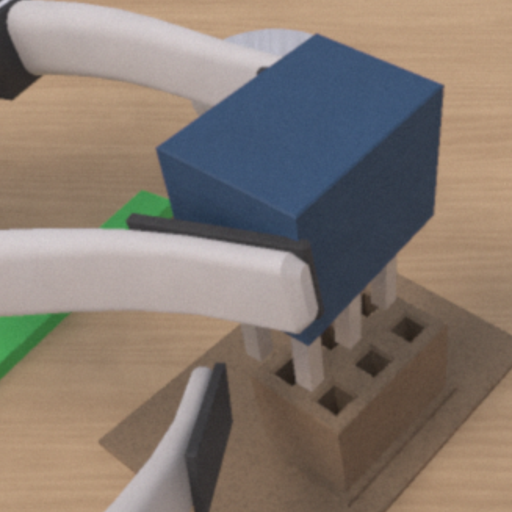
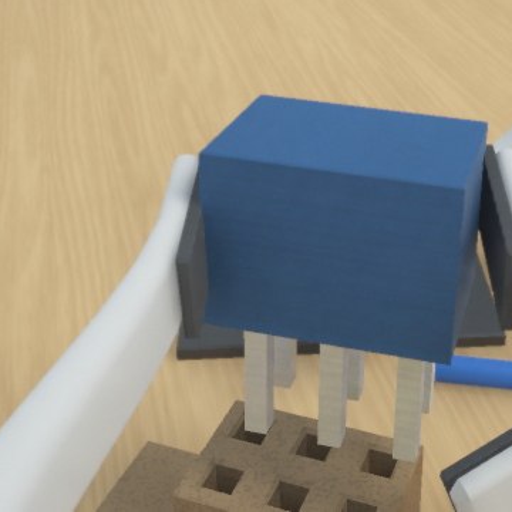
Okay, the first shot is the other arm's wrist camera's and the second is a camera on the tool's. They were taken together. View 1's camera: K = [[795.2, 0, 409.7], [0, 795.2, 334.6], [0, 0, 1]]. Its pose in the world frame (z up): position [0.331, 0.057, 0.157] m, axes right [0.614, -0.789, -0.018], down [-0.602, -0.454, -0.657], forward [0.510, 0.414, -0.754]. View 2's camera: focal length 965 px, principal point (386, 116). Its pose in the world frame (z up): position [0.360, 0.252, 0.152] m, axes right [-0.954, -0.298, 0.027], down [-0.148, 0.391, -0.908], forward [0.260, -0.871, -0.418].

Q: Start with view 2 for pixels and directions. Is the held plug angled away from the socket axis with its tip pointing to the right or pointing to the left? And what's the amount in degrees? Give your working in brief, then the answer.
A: Tip at (341, 415)
30 mm back along its center line: (347, 253)
If it were straight, that would be at (343, 260)
The difference has a component of 4.6 px to the right
At about 6.59 px/mm, that's 4.6 / 6.59 = 0.7 mm
Its back end leans asin(0.7 / 30) = 1° that way, so its tip points to the left
Final answer: Left, 1 degree
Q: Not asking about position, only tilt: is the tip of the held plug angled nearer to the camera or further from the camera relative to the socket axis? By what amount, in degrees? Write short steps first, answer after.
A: Tip at (341, 415)
30 mm back along its center line: (347, 253)
If it were straight, that would be at (343, 260)
The difference has a component of 6.9 px further from the camera
At about 3.63 px/mm, that's 6.9 / 3.63 = 1.9 mm
Its back end leans asin(1.9 / 30) = 4° that way, so its tip points nearer to the camera
Final answer: Nearer, 4 degrees
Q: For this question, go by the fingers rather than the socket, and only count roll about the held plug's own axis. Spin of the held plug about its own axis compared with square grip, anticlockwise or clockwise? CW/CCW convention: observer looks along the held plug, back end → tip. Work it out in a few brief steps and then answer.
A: Across its tip, its midline runs from (261, 400) to (424, 430)
Square in the fingers, that would run from (256, 414) to (425, 415)
So it's rolled about 15° clockwise
Final answer: Clockwise
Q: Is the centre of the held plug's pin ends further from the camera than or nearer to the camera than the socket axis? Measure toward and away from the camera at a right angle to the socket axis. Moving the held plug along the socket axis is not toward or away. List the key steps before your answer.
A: View 2: tip at (341, 415), socket at (302, 468)
View 1: tip at (323, 325), socket at (351, 348)
Let g be the gap along the axis, d the offset away from view 2's camera, and s the offset to the right in view 2
s ≈ 6.6 mm
In view 2 it looks 7.9 mm out along the axis: 0.71 g + 0.7 d - 0.02 s = 7.9
In view 1 it looks 5.0 mm out along the axis: 0.65 g - 0.32 d - 0.69 s = 5.0
Solving: g = 13.6 mm, d = -2.3 mm
Final answer: Nearer
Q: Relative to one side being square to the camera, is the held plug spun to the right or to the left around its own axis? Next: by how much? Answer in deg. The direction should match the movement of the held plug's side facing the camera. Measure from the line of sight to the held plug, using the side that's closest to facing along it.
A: Left, 14 degrees
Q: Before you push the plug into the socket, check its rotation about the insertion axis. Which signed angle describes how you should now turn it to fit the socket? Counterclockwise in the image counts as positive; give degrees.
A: -5°
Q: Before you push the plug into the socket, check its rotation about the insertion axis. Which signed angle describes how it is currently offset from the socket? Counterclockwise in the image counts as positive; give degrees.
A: +5°
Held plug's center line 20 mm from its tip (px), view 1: (317, 254)
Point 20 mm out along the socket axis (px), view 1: (343, 281)
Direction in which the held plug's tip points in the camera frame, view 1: [-0.04, 0.62, 0.78]
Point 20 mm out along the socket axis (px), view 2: (301, 375)
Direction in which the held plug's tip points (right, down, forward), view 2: [-0.05, 0.93, 0.36]
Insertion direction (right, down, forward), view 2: [-0.03, 0.91, 0.42]
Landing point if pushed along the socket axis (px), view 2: (340, 477)
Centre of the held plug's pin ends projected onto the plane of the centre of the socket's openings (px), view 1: (330, 368)
